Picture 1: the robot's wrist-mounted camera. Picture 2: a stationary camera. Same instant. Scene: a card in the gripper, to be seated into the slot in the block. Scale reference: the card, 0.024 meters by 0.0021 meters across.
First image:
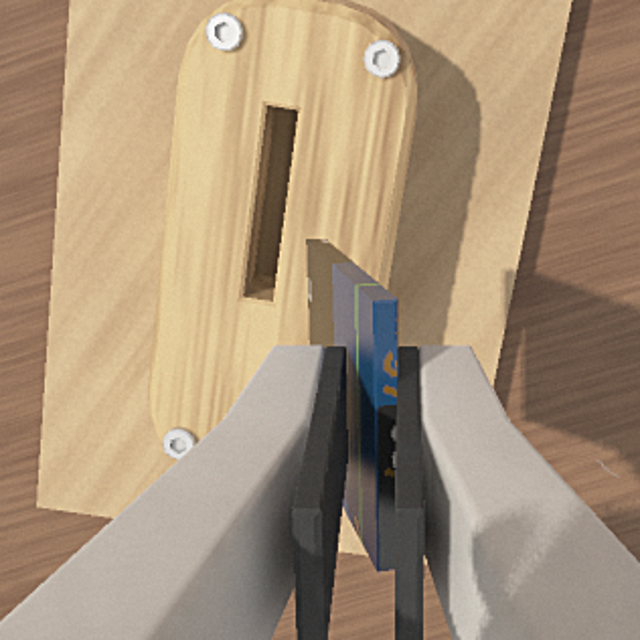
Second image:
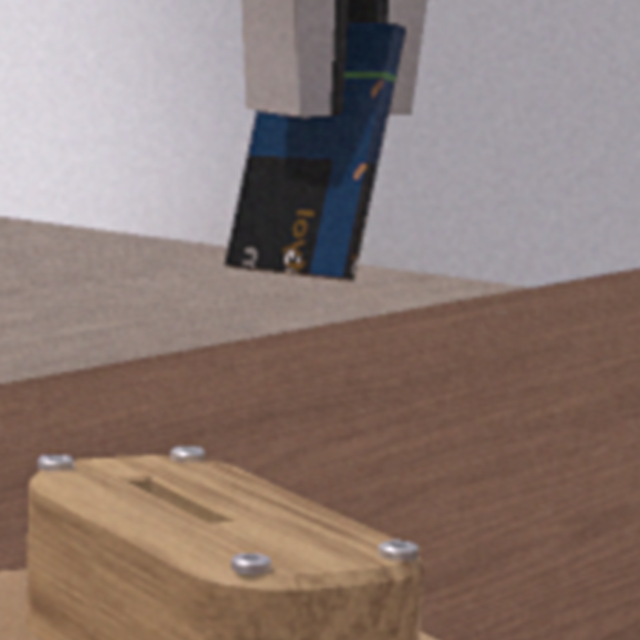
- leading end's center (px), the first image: x=318, y=347
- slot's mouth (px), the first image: x=269, y=206
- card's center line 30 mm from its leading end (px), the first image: x=382, y=433
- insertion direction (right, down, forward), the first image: [0.00, -0.33, 0.94]
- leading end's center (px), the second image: x=287, y=273
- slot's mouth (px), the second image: x=180, y=498
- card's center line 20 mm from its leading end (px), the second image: x=319, y=118
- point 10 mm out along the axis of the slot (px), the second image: x=183, y=422
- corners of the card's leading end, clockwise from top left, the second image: x=223, y=265, x=341, y=278, x=354, y=282, x=235, y=269
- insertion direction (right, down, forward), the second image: [-0.05, 0.98, 0.21]
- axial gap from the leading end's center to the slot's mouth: 30.2 mm
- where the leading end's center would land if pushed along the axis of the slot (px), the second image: x=275, y=506
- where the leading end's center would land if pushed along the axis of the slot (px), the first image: x=334, y=276

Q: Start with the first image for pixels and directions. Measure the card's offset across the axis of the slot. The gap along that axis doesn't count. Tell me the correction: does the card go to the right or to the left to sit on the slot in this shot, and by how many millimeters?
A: To the left, 8.4 millimeters

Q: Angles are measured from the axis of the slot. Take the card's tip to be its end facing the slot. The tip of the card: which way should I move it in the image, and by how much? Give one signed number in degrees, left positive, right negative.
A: -14.5°

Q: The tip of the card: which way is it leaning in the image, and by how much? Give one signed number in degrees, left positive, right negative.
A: 14.5°

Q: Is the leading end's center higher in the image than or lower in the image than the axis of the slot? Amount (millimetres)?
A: lower, 9.4 mm

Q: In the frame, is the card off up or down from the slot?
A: down

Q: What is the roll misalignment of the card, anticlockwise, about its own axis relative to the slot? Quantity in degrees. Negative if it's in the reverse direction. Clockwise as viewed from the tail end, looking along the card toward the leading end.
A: 9.4

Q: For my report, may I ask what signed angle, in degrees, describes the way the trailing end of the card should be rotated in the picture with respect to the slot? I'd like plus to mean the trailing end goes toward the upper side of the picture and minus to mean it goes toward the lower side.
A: -3.8°

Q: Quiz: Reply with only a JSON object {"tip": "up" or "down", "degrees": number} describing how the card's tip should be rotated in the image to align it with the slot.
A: {"tip": "up", "degrees": 3.8}

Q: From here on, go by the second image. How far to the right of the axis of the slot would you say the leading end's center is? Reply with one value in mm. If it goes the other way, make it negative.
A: 12.4

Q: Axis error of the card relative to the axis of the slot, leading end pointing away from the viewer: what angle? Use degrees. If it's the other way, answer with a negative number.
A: -11.9

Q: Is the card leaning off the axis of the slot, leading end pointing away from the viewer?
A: no
